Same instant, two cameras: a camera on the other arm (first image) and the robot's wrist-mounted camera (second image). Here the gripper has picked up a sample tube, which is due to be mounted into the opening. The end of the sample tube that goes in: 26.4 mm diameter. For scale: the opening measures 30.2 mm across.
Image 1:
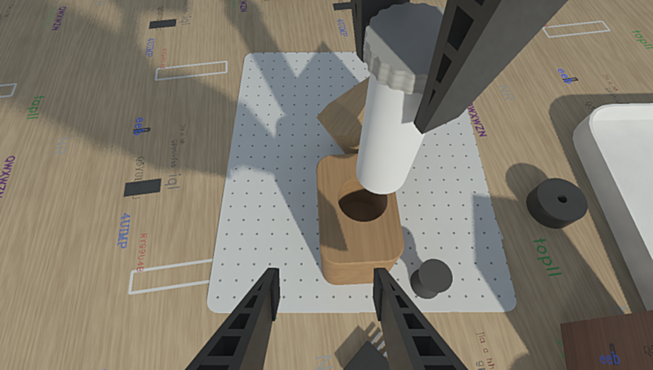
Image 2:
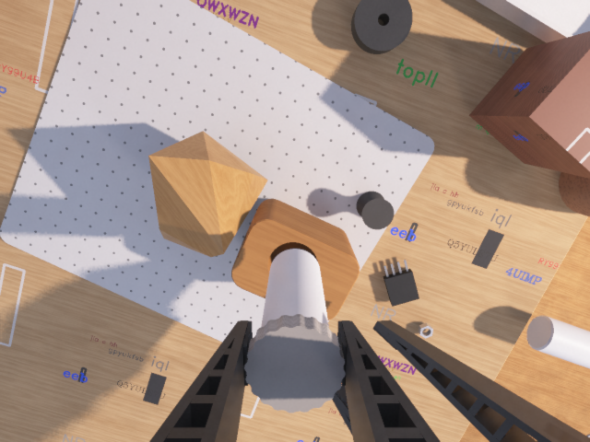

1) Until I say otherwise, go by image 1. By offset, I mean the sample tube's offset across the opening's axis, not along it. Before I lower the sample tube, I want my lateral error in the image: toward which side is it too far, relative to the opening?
The right.
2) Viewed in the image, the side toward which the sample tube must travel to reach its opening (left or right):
Left
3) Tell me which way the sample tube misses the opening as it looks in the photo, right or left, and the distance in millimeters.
Right, 6 millimeters
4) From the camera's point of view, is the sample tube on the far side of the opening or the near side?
The far side
